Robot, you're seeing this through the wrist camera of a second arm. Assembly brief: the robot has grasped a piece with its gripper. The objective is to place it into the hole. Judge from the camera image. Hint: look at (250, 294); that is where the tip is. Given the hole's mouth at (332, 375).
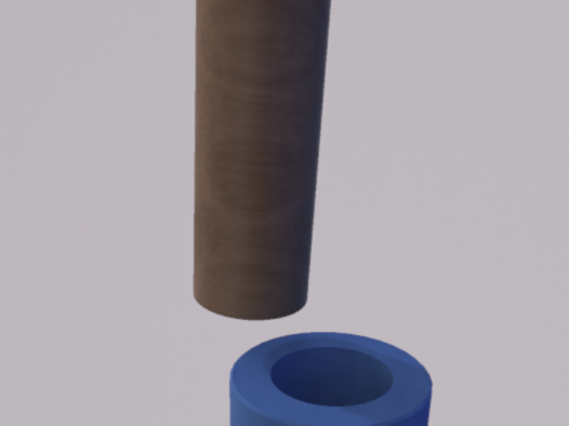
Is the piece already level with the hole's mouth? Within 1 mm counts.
no
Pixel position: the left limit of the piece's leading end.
(193, 290)
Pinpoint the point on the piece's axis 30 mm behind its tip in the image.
(259, 93)
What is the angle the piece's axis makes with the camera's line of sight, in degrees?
64.4°
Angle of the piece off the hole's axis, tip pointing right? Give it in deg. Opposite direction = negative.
-2.0
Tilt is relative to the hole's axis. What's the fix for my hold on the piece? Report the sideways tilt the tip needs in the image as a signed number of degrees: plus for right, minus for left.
2.0°
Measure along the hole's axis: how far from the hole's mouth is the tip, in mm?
7 mm
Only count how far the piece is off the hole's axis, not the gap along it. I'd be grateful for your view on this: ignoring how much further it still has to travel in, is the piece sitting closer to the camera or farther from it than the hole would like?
farther
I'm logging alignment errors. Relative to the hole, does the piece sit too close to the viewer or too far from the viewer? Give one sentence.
It sits too far from the viewer.
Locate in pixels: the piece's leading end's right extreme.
(307, 298)
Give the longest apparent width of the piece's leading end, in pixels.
114 px
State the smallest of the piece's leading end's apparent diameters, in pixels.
49 px
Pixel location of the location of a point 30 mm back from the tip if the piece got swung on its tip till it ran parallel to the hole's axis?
(252, 91)
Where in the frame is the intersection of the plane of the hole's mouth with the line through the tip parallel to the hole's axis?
(250, 335)
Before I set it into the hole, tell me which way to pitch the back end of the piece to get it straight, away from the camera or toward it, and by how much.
Away from the camera by 1.8°
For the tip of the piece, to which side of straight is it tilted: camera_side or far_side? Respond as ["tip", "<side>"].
["tip", "far_side"]
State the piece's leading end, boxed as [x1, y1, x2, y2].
[193, 271, 306, 320]
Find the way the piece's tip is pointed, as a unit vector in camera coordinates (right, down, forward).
[-0.11, 0.86, 0.50]
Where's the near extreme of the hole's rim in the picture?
(333, 406)
